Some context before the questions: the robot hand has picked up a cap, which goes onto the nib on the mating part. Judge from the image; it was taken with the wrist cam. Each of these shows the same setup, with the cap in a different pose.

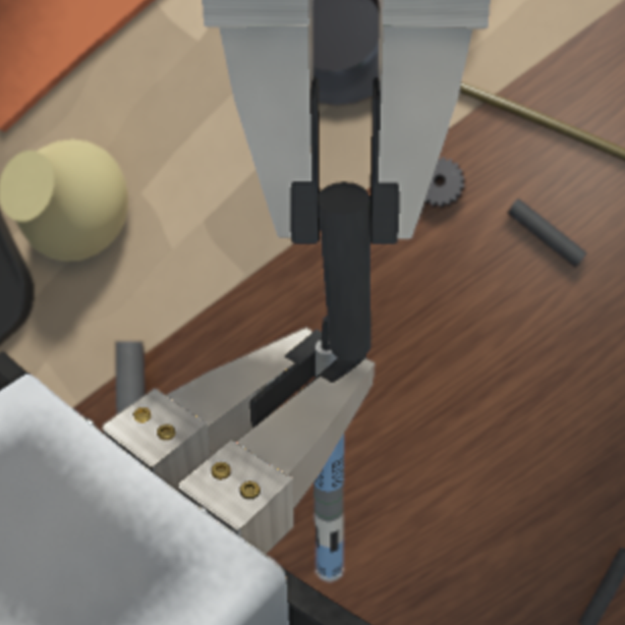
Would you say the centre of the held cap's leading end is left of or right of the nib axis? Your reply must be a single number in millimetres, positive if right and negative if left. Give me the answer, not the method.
5.8
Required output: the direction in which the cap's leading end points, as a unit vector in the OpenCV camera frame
[0.04, 0.75, 0.66]

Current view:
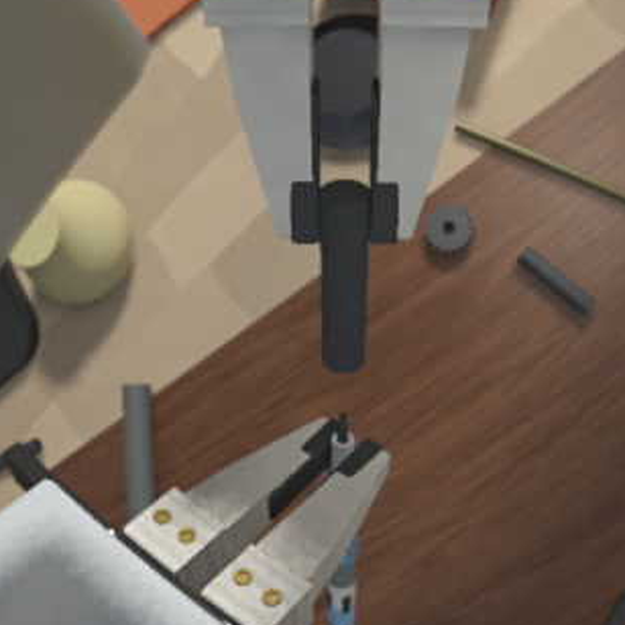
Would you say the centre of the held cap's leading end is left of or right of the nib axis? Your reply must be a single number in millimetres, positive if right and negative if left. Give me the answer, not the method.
0.0
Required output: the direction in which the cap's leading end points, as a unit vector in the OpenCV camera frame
[0.00, 0.83, 0.55]

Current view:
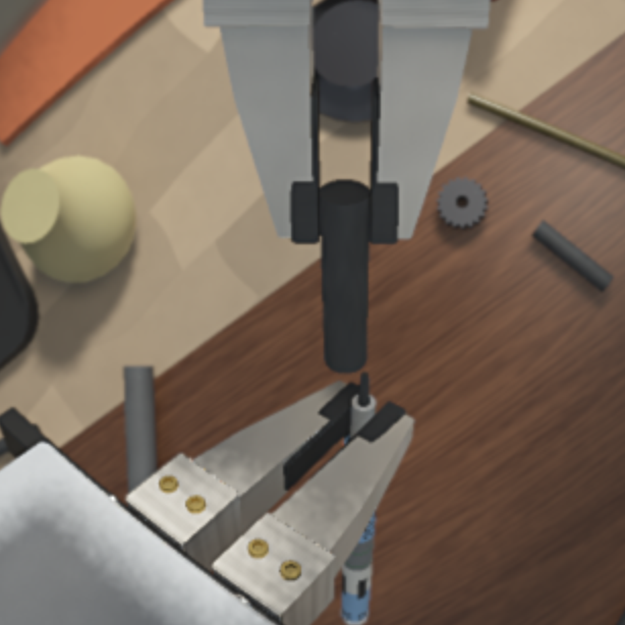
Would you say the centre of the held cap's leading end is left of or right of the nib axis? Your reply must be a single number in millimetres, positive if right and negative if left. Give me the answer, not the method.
-4.4
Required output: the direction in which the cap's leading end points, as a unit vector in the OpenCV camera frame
[0.01, 0.83, 0.55]

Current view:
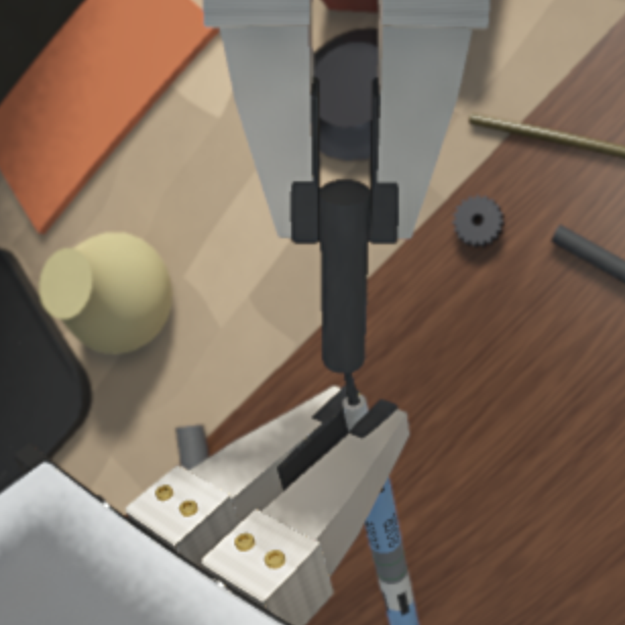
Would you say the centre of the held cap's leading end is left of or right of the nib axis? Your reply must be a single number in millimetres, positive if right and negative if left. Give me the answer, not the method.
-0.2
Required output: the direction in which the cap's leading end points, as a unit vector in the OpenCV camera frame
[0.00, 0.83, 0.55]

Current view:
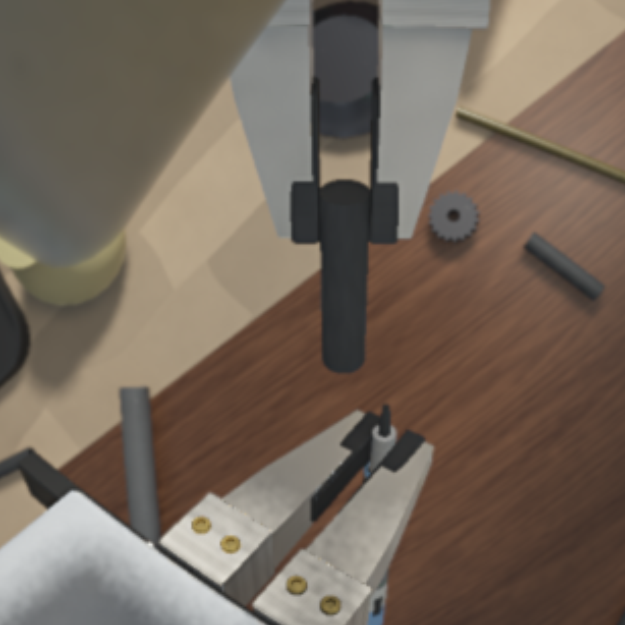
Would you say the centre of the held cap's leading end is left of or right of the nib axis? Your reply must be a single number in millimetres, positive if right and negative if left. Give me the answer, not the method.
-10.2
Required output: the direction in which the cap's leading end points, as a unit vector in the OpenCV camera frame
[0.00, 0.83, 0.55]

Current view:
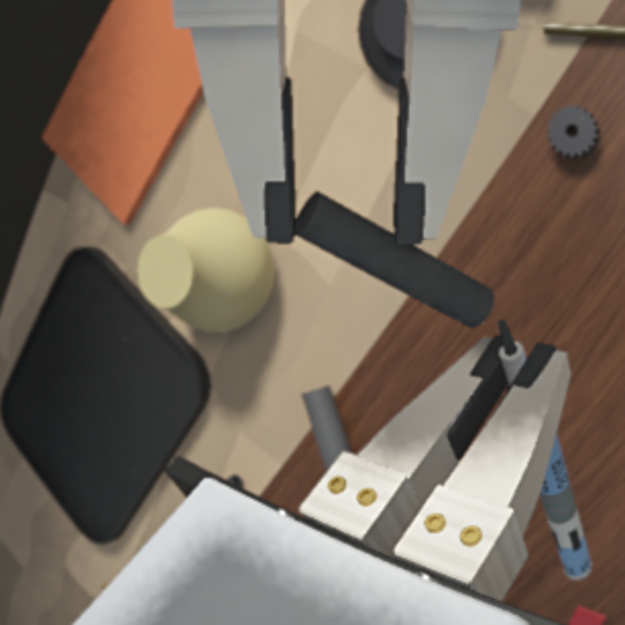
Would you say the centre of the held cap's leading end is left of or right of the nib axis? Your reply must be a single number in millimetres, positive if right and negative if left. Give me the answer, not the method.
-3.4
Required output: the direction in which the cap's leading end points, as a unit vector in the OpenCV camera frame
[0.83, 0.46, 0.31]

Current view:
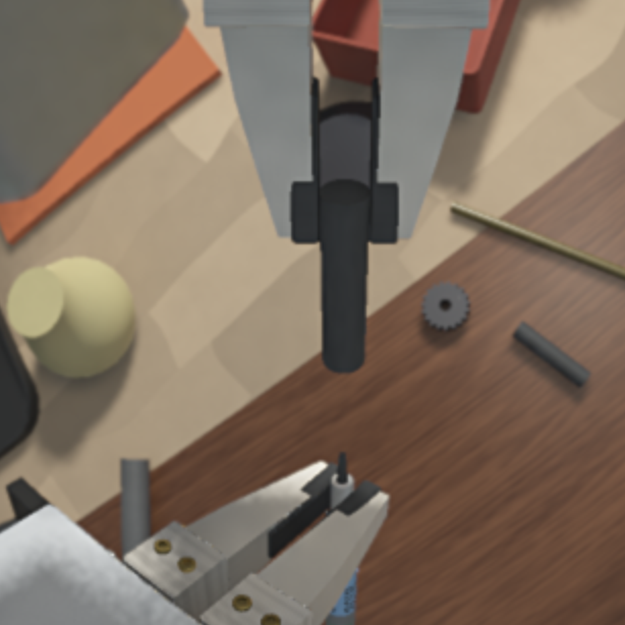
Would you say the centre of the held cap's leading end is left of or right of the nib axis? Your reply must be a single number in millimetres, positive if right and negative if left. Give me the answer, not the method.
0.0
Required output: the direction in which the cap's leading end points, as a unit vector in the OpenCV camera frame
[0.00, 0.83, 0.55]

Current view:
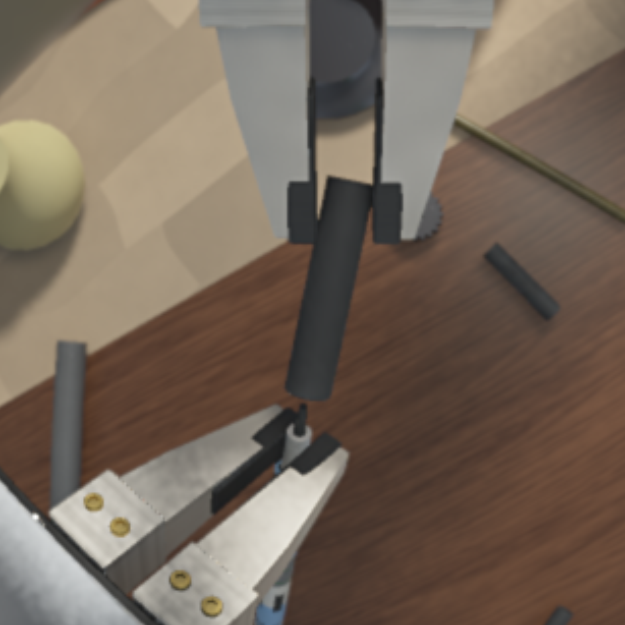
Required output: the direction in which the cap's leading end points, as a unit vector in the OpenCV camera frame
[-0.20, 0.98, 0.07]
